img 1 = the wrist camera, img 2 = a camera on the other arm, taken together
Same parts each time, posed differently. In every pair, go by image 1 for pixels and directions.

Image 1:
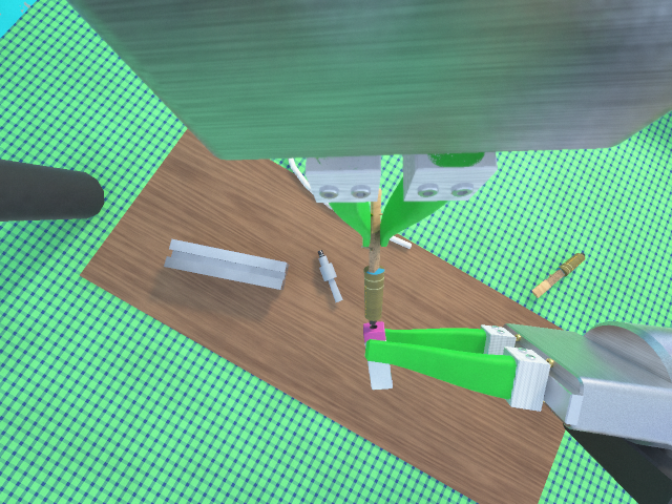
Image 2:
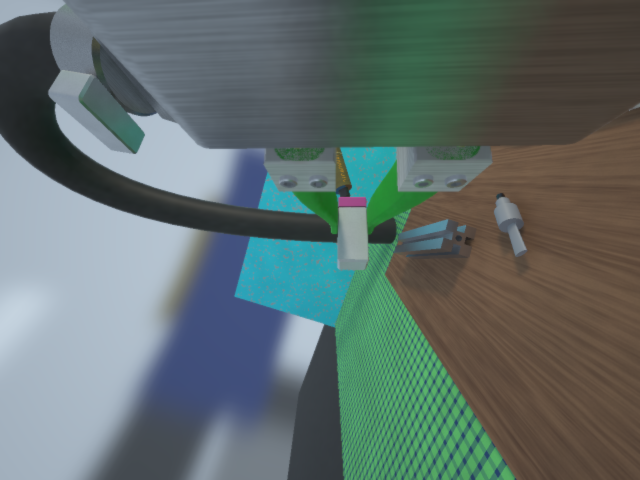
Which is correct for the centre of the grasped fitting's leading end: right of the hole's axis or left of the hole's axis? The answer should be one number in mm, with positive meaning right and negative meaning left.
0
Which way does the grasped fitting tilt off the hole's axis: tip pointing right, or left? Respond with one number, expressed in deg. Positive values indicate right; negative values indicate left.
-8
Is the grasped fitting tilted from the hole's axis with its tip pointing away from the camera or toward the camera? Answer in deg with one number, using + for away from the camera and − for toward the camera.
17
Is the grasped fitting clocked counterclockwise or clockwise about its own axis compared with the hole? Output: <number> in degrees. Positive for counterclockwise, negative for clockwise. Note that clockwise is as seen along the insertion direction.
-25
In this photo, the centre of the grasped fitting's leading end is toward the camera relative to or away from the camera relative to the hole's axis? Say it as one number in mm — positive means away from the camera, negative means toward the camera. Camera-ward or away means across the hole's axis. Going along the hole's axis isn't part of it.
-4
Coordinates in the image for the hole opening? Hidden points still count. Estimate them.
(373, 326)
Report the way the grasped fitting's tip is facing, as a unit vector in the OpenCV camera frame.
[0.03, 0.92, 0.39]

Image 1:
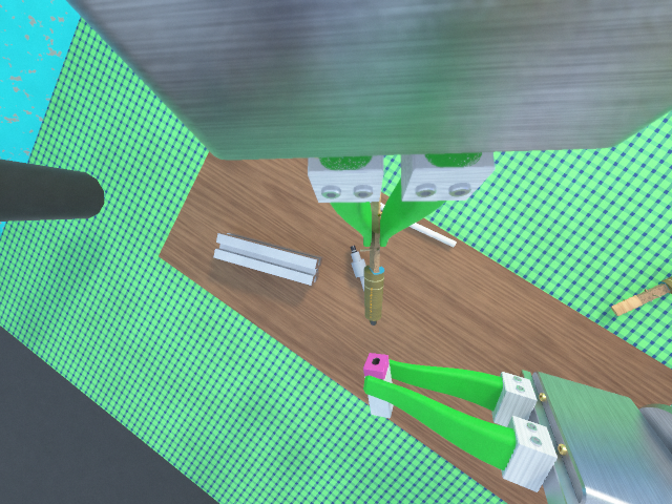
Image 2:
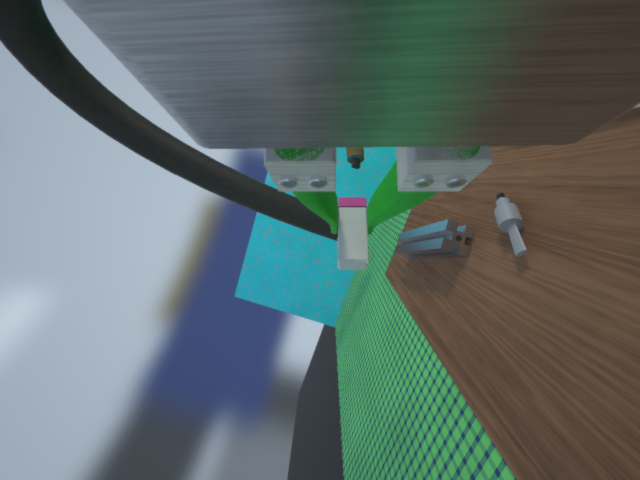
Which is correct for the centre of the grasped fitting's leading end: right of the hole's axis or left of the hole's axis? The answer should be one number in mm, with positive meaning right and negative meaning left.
2
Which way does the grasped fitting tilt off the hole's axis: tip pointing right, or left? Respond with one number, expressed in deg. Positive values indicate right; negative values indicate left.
-8
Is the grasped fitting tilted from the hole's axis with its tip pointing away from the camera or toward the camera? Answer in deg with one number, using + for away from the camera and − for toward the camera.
6
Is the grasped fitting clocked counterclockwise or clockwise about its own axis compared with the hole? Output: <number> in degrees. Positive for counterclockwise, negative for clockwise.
32
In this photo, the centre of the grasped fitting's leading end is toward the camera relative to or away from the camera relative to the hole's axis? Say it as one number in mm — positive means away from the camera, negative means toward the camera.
3
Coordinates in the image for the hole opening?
(375, 361)
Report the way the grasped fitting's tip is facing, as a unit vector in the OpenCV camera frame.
[0.03, 0.92, 0.39]

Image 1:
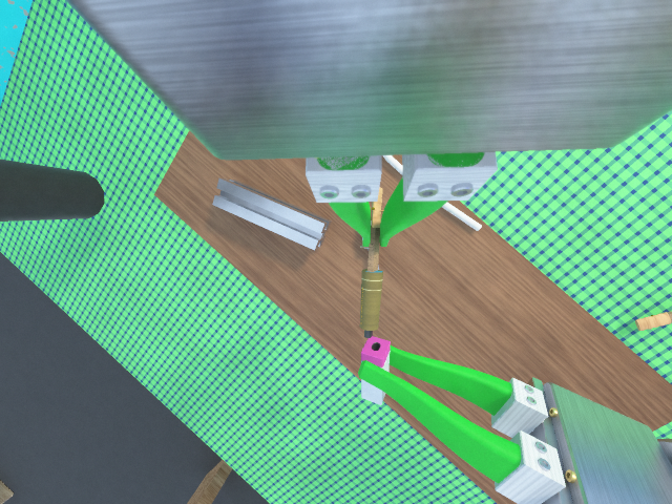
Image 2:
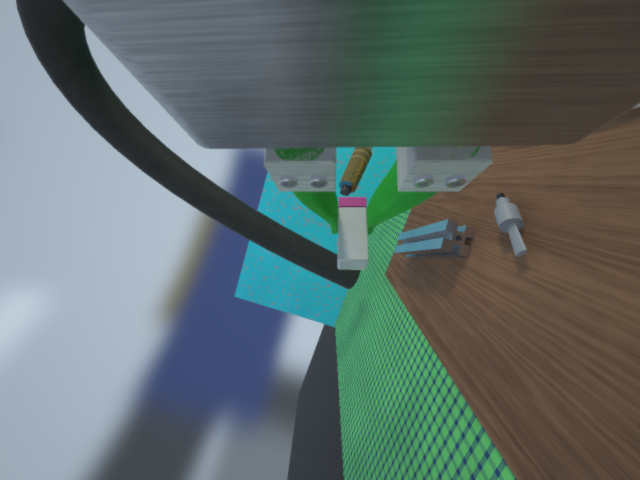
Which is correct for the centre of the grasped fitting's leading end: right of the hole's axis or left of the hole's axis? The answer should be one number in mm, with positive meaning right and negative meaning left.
-5
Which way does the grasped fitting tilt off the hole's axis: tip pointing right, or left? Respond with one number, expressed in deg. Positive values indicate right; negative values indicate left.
-3
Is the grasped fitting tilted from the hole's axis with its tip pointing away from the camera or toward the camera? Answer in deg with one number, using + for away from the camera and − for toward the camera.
-19
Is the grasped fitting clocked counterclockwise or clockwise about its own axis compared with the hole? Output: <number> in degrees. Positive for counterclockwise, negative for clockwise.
-2
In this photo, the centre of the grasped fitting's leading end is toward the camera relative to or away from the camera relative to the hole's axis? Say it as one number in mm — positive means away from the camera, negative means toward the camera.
-3
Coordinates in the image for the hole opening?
(376, 346)
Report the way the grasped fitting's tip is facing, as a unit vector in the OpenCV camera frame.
[-0.05, 0.99, 0.09]

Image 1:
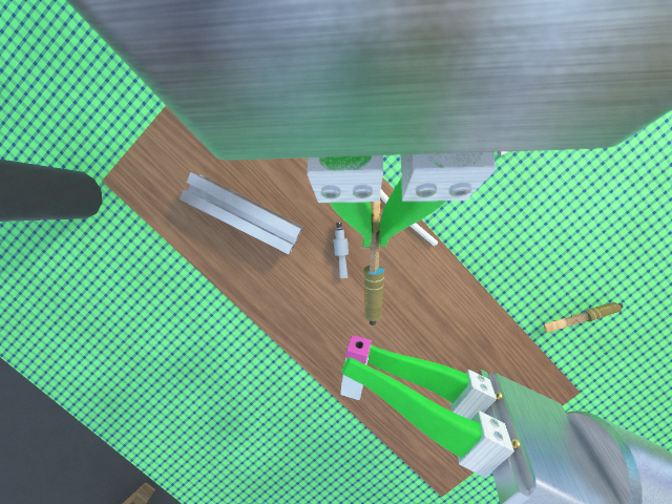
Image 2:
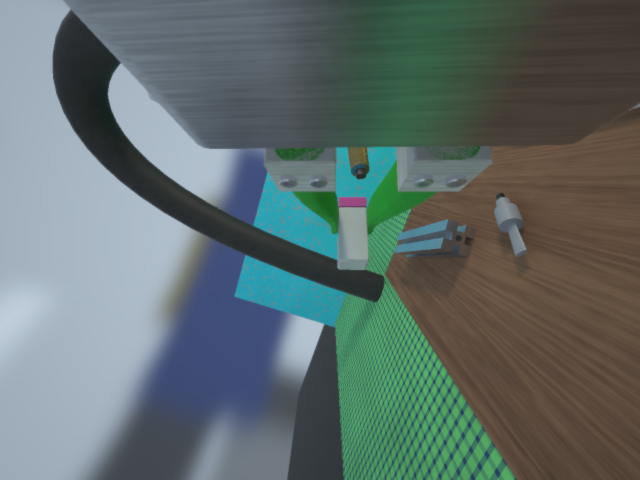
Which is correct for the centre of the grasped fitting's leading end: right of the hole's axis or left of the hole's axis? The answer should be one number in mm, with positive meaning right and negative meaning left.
7
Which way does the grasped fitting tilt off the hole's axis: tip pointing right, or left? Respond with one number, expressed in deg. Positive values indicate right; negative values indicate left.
7
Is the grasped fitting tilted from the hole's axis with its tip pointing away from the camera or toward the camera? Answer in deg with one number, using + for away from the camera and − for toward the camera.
3
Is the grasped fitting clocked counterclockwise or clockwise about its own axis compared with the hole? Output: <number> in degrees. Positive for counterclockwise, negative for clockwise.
-8
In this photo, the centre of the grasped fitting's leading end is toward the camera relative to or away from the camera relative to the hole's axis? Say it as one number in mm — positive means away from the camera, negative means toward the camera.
5
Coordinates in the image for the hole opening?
(359, 344)
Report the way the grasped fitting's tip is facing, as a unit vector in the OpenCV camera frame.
[0.03, 0.92, 0.39]

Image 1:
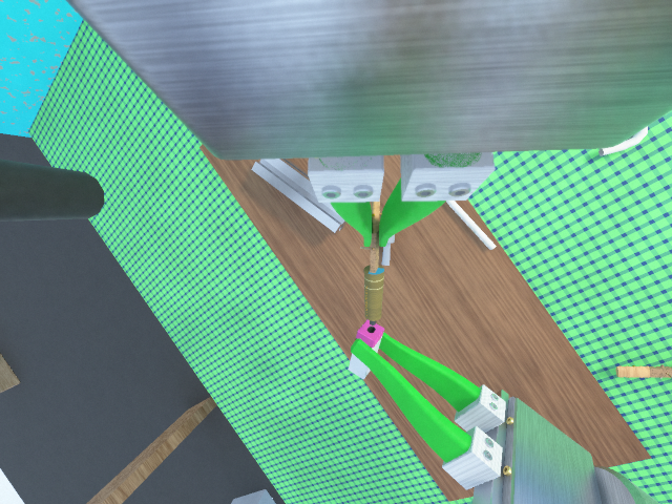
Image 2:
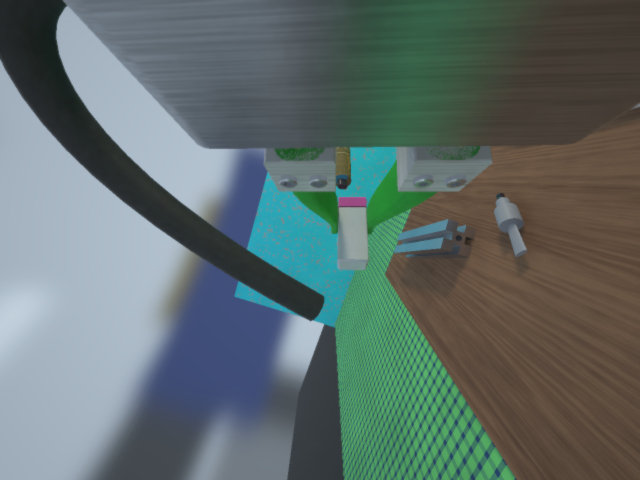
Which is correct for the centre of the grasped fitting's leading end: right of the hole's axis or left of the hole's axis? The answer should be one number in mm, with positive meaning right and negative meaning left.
0
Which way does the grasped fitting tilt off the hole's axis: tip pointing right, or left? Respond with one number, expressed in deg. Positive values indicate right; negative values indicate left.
11
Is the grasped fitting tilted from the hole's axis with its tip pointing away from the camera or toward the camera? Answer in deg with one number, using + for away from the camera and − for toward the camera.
-2
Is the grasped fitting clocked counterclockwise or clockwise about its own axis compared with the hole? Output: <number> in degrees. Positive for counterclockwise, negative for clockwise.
13
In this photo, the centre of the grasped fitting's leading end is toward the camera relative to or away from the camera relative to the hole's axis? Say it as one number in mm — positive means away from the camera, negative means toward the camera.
-6
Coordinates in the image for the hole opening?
(371, 329)
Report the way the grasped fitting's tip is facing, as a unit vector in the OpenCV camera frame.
[0.03, 0.92, 0.39]

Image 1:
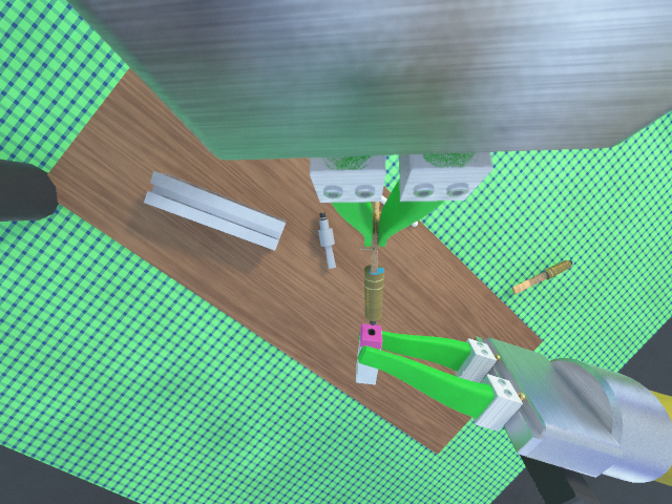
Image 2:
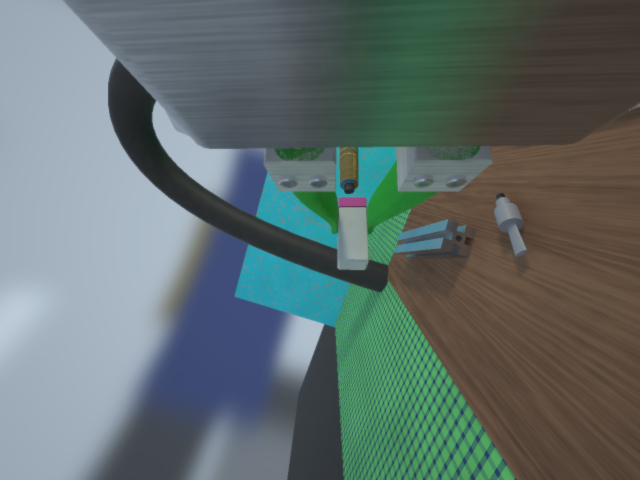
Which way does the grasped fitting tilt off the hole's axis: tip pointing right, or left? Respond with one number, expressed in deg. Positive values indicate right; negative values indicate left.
5
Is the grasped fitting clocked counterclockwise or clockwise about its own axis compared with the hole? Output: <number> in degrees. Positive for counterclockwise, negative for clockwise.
-6
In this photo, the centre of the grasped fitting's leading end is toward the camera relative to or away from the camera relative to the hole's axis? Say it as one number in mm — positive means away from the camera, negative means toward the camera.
-1
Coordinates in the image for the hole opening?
(371, 331)
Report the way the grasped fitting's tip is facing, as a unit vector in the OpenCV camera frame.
[0.03, 0.92, 0.39]
